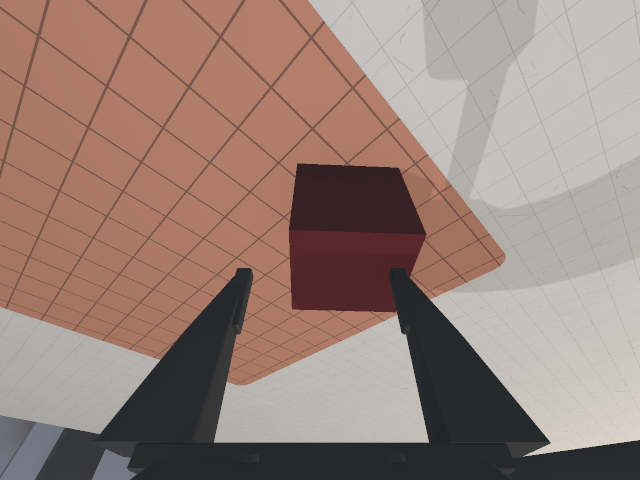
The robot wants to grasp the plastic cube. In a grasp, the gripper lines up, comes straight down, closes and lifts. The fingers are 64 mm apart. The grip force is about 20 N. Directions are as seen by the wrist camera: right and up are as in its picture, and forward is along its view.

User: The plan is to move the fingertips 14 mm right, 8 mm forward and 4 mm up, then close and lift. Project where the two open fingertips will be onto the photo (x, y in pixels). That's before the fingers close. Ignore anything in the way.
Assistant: (285, 262) and (413, 262)

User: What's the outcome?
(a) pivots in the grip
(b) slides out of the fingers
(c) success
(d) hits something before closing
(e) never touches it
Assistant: c
